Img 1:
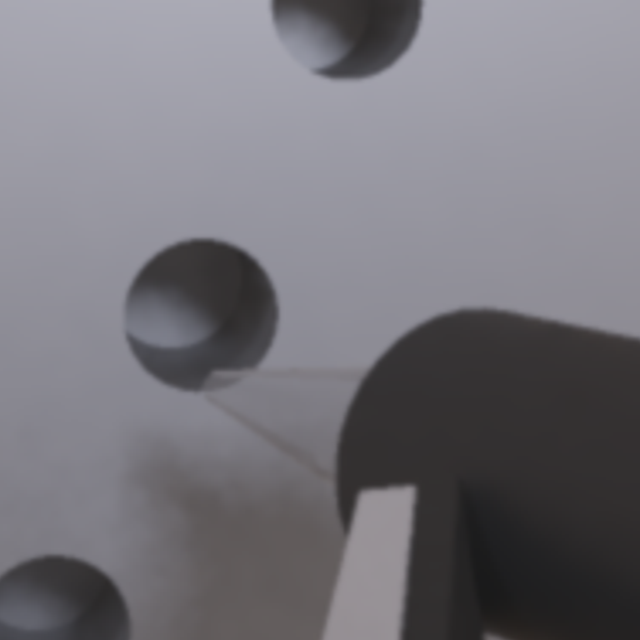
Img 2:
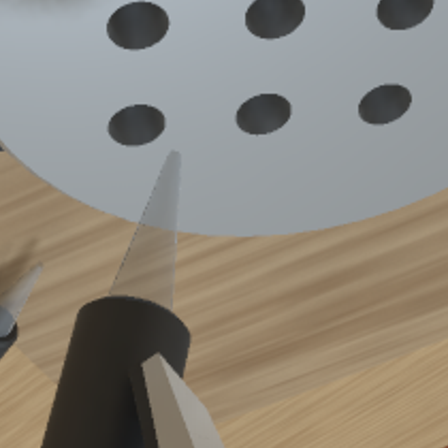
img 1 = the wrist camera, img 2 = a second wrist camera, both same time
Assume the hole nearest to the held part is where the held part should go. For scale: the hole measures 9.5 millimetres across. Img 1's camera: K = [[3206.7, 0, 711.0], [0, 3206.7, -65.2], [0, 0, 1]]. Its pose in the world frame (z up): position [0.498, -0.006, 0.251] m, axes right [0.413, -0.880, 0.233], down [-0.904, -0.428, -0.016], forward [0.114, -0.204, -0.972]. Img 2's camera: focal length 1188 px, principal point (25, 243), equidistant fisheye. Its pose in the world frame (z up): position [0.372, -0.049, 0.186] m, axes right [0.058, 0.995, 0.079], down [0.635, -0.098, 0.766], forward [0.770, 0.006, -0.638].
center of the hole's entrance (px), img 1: (201, 315)
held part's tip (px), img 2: (175, 154)
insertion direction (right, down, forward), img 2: [-0.08, -0.77, 0.64]
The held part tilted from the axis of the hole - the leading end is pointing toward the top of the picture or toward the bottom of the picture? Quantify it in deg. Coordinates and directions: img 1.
up, 1°
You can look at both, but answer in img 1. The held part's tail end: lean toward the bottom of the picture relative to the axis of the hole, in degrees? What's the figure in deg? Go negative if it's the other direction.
1
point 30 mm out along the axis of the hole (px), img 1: (246, 372)
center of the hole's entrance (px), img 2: (138, 26)
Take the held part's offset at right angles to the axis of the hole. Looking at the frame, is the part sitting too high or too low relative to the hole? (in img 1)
Too low
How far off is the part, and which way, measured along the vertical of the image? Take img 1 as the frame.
1.0 mm toward the bottom
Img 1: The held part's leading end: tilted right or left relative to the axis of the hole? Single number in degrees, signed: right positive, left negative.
-21
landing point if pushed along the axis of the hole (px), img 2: (143, 18)
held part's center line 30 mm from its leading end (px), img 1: (511, 472)
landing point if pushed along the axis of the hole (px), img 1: (179, 331)
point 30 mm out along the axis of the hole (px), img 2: (170, 172)
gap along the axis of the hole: 28.3 mm
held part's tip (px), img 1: (217, 387)
